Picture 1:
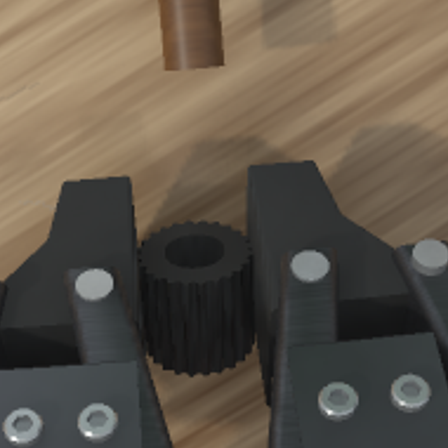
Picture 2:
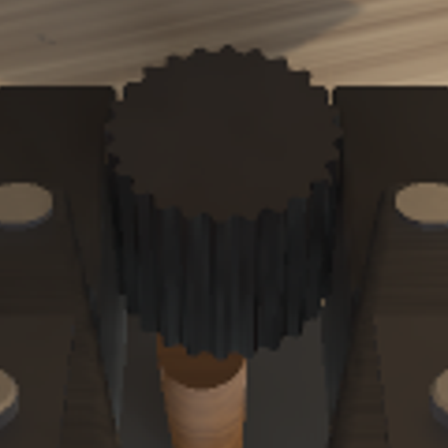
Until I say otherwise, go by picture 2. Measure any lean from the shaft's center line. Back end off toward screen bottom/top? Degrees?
Toward screen top, 21.1°

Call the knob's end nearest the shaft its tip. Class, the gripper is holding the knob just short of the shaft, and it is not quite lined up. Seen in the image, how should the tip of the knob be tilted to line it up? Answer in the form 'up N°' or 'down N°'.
up 21.1°

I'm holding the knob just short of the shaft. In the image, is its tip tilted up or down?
Down

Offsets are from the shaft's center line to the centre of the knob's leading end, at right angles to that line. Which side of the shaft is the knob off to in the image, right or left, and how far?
Right, 2 mm

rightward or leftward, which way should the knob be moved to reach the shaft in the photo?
leftward

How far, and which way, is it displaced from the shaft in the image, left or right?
2 mm right
